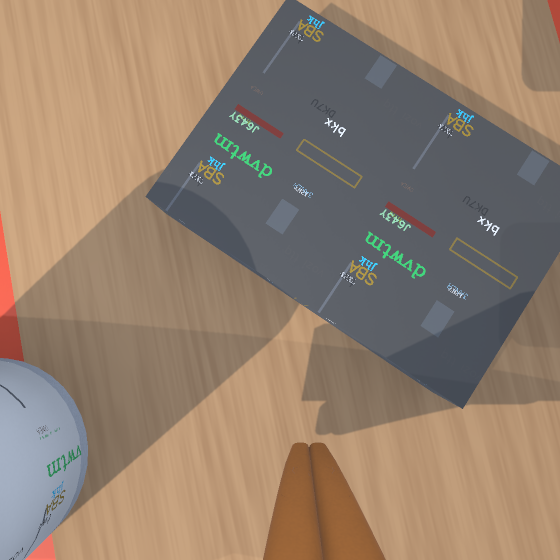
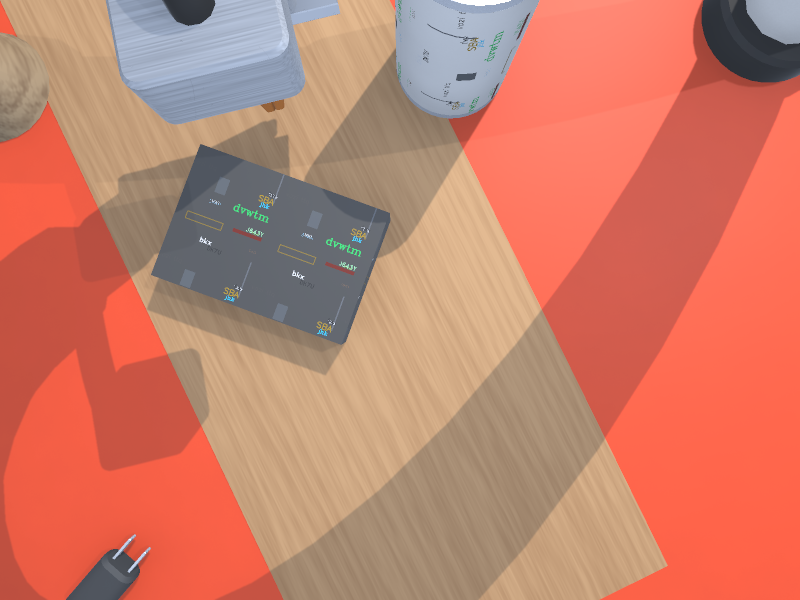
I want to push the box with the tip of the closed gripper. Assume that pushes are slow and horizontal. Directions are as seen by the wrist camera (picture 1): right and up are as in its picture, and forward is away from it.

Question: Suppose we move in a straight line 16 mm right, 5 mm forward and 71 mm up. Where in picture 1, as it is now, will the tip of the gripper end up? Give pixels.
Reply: (351, 250)

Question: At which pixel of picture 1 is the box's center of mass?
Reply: (363, 203)

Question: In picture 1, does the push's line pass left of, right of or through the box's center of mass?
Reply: Through it

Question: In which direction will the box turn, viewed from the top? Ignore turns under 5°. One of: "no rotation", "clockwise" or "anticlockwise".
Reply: no rotation

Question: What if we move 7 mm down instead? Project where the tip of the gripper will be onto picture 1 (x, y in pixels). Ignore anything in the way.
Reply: (308, 473)

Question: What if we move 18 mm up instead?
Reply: (308, 400)

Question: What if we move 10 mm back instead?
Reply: (311, 469)
